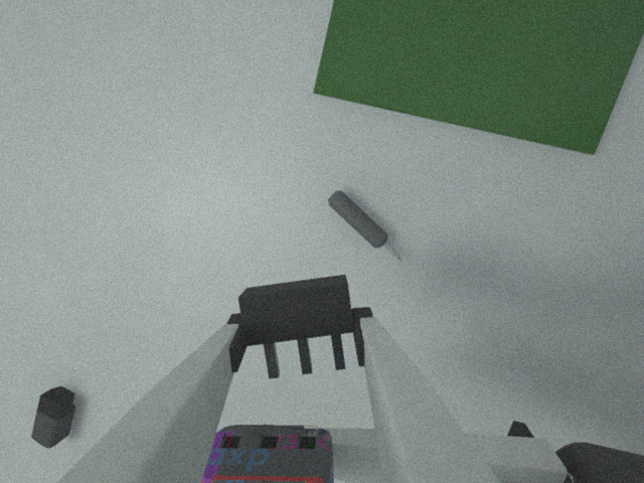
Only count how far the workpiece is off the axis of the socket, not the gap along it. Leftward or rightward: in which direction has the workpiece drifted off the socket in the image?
Rightward
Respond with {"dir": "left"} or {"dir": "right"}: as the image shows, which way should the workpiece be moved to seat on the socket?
{"dir": "left"}
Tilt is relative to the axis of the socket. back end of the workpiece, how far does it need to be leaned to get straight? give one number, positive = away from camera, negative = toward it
-7°
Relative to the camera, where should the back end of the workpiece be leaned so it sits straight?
Toward the camera
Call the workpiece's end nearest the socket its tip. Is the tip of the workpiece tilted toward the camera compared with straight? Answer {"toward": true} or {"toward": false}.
{"toward": true}
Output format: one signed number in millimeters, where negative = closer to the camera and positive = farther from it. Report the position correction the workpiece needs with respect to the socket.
-18
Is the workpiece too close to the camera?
No.
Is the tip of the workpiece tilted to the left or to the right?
The tip is tilted to the right.
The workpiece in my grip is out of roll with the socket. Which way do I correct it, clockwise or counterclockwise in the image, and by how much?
Clockwise, by 4°.
